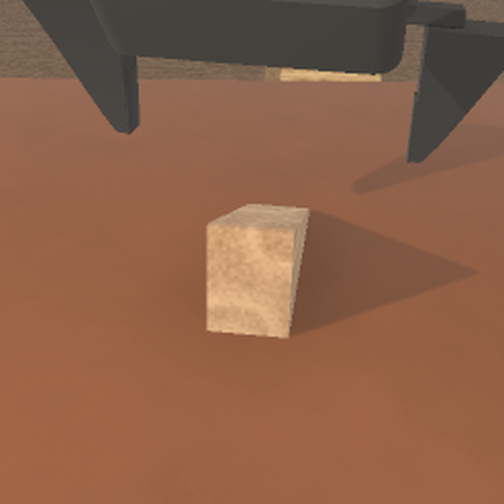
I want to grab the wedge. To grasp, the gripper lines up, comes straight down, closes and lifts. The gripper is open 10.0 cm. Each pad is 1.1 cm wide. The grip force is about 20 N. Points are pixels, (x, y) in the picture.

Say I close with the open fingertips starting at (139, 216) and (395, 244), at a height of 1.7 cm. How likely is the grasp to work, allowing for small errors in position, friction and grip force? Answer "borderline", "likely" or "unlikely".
likely
